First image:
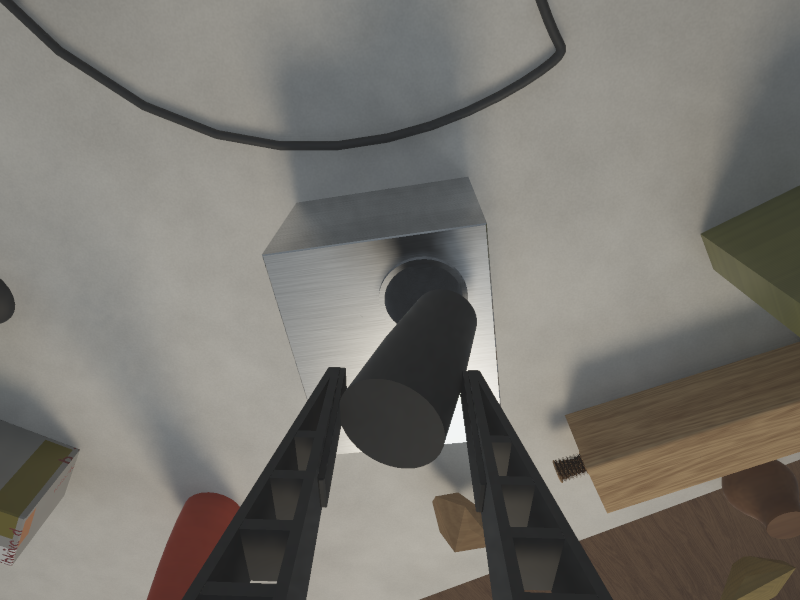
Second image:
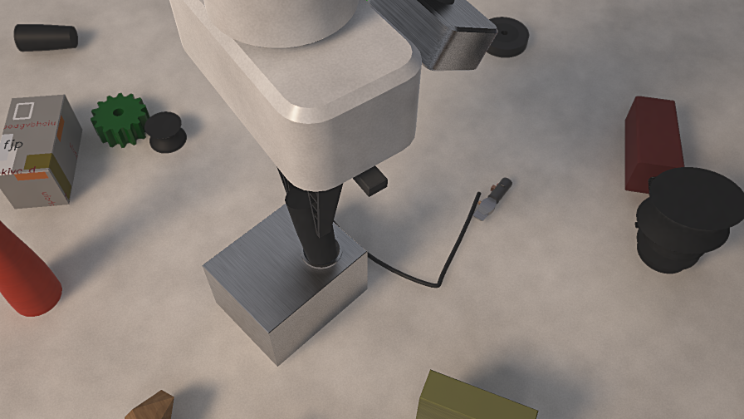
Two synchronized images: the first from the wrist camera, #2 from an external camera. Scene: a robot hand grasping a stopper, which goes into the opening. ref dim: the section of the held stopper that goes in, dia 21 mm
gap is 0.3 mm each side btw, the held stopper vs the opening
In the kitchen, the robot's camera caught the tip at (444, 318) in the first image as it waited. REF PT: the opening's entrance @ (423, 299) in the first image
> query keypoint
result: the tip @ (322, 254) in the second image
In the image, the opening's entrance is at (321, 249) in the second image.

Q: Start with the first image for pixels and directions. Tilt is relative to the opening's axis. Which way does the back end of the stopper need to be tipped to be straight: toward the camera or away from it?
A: The back end needs to be tipped away from the camera.
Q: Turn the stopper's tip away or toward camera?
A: toward
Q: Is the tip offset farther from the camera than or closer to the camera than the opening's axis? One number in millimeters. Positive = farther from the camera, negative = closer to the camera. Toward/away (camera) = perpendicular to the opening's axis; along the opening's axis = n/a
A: 3.5
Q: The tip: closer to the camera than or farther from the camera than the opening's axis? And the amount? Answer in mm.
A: Farther, 3.5 mm
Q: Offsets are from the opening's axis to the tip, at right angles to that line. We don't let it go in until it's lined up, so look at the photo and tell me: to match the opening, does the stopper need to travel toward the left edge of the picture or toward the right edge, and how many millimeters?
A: Toward the left edge, 5.4 mm
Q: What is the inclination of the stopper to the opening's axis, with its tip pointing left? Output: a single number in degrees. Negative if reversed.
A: -18
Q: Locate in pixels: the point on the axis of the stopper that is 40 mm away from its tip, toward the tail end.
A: (396, 413)
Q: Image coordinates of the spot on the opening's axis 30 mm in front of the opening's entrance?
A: (426, 364)
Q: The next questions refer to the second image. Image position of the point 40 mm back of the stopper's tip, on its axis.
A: (306, 201)
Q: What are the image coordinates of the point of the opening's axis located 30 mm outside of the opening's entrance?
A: (318, 220)
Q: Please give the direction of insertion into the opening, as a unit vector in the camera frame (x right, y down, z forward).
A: [-0.01, 0.58, 0.82]
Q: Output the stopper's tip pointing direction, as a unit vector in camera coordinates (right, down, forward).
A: [0.17, 0.76, 0.63]
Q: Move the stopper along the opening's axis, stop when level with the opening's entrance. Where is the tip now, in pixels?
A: (322, 258)
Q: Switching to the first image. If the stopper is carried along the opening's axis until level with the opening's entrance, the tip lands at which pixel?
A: (443, 309)
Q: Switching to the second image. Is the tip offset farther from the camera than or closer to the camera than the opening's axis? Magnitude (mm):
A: Closer, 6.4 mm
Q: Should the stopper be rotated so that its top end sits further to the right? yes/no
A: yes
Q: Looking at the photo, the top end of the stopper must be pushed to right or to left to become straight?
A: right
